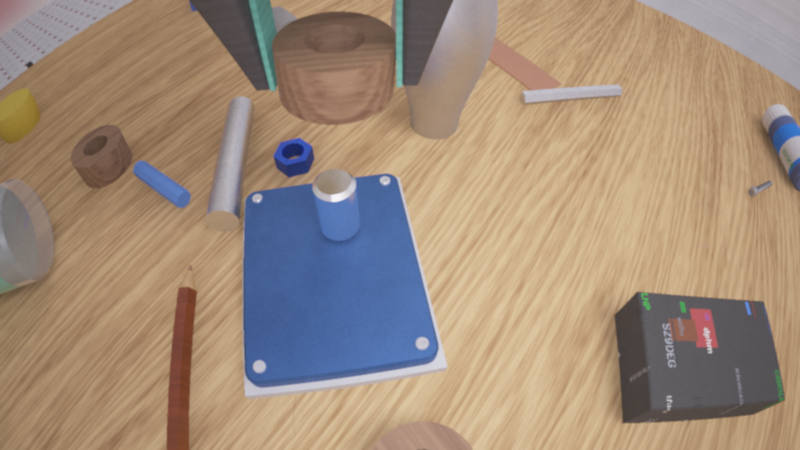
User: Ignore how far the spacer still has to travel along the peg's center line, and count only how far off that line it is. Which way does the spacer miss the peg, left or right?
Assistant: right
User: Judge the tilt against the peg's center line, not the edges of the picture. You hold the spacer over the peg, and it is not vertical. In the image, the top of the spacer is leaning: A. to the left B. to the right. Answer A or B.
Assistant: B
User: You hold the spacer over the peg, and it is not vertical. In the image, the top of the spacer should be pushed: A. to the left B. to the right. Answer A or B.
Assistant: A
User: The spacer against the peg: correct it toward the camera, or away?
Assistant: toward the camera
